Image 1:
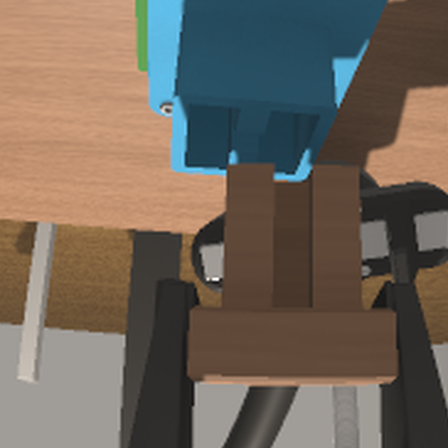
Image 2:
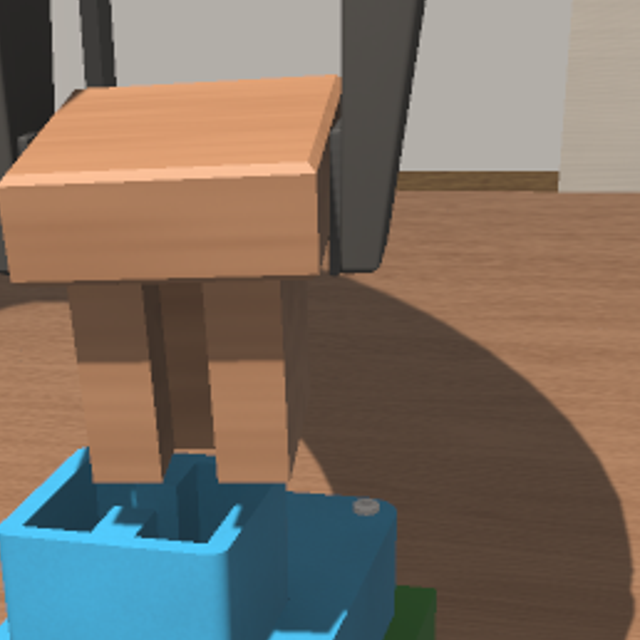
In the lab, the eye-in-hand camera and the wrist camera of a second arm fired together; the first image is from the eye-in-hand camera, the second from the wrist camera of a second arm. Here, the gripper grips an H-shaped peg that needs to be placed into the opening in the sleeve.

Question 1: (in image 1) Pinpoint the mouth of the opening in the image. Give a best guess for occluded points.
(247, 142)
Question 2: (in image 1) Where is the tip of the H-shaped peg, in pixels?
(290, 186)
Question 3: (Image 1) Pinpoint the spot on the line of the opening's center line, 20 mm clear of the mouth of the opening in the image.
(245, 225)
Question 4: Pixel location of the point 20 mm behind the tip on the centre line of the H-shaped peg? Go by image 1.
(289, 276)
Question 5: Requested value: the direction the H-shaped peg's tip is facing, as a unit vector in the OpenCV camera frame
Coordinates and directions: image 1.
[0.02, -0.94, 0.33]
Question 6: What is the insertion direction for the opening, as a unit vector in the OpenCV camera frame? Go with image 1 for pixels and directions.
[0.01, -0.90, 0.44]
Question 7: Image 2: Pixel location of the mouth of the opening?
(145, 495)
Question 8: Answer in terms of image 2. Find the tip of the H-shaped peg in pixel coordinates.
(206, 435)
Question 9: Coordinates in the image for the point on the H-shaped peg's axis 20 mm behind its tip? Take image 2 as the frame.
(194, 298)
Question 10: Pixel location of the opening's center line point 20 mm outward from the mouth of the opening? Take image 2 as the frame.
(136, 361)
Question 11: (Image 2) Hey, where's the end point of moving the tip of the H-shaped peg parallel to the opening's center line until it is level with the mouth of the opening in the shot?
(208, 502)
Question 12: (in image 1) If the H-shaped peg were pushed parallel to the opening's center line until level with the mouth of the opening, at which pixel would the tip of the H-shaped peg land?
(289, 146)
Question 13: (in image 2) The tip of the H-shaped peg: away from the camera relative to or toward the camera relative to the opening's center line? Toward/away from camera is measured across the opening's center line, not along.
Toward
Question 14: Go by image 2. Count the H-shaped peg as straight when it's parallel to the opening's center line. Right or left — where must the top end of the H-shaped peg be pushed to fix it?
It must be pushed to the right.
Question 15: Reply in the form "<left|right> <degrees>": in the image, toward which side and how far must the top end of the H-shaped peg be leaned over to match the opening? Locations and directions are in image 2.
right 2
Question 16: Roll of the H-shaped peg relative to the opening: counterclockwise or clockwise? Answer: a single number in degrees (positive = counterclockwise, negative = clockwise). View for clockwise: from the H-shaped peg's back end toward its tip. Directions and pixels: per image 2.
8
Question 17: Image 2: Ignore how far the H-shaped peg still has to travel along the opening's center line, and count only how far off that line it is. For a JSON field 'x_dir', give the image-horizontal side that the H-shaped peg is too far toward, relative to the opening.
right
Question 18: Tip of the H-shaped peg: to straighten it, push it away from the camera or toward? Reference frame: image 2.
Toward
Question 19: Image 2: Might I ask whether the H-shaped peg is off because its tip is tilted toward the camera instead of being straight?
No
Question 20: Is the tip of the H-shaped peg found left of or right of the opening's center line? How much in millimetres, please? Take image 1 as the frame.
9 mm right
